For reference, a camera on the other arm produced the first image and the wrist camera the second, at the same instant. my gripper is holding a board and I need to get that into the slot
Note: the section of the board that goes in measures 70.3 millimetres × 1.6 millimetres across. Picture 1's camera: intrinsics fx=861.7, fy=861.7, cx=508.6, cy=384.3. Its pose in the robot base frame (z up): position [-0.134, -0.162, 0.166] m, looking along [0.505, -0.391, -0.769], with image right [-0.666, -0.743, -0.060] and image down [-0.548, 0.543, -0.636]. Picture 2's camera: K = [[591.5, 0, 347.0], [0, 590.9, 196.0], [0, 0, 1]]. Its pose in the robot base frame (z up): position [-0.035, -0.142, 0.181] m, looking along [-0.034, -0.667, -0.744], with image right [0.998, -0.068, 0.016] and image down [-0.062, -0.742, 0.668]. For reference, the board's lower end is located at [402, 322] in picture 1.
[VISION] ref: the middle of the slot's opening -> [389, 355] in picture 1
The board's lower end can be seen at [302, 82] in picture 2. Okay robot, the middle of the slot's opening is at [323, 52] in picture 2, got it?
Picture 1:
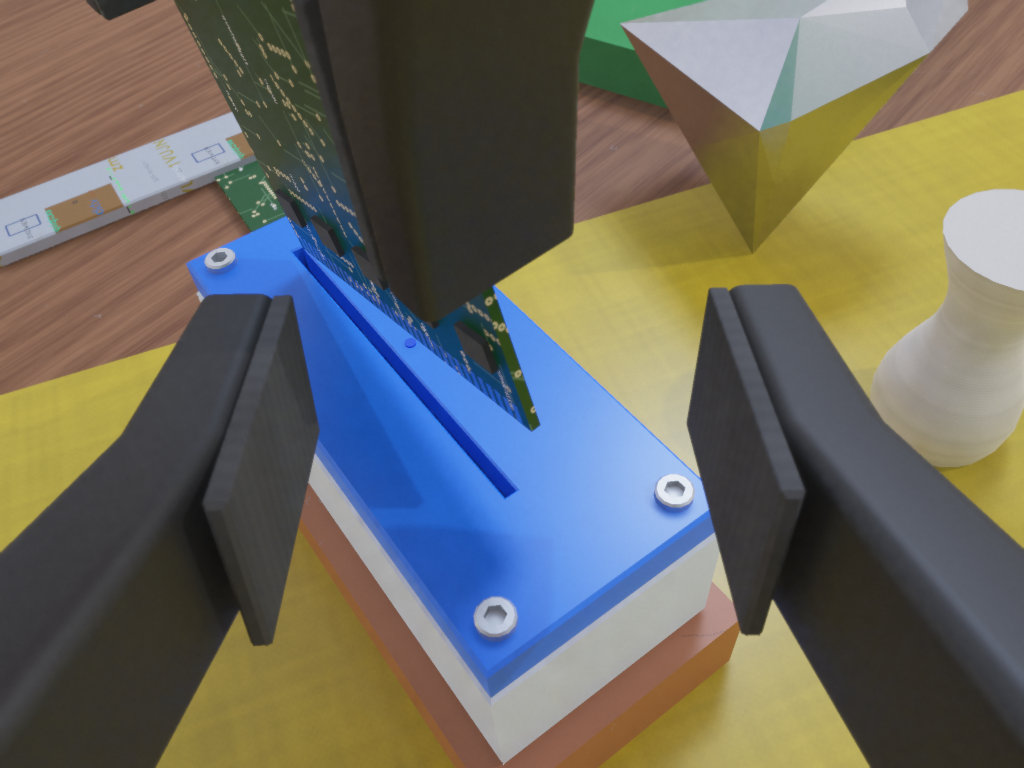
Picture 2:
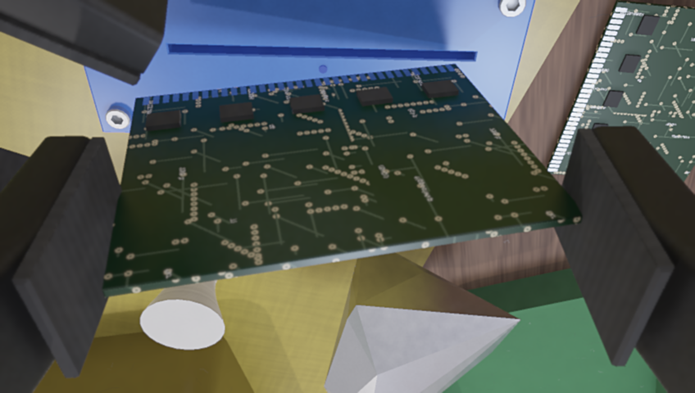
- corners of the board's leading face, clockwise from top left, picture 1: [306, 251], [313, 247], [534, 421], [525, 428]
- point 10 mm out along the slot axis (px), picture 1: [379, 314]
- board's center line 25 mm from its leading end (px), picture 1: [342, 192]
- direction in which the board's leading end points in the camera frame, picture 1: [0.25, 0.68, 0.69]
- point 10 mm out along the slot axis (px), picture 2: [322, 74]
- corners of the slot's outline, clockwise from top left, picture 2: [171, 44], [472, 52], [470, 60], [172, 53]
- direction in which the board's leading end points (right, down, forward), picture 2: [-0.20, -0.58, 0.79]
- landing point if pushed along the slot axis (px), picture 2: [304, 59]
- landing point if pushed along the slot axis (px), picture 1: [411, 365]
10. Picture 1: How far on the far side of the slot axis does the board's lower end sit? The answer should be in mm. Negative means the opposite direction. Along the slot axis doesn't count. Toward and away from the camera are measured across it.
-3.5
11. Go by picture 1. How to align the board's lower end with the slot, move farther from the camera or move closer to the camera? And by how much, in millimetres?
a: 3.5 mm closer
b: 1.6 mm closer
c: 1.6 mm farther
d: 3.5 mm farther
d
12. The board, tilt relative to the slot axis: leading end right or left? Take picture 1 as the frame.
right
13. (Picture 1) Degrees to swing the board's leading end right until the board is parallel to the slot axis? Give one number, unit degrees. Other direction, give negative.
-9
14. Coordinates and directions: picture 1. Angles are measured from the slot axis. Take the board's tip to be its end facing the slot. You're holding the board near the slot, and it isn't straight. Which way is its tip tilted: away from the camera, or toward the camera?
toward
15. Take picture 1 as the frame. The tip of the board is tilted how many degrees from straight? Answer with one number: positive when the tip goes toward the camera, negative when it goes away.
+8°
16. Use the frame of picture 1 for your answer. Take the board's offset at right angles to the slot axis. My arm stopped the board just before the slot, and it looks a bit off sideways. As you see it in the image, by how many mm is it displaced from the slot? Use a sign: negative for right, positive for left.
-3.2 mm
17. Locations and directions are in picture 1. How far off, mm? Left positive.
-3.2 mm
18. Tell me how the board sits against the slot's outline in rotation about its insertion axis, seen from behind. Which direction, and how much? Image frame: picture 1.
Counterclockwise, 3 degrees
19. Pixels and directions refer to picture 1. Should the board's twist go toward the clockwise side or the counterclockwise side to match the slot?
clockwise
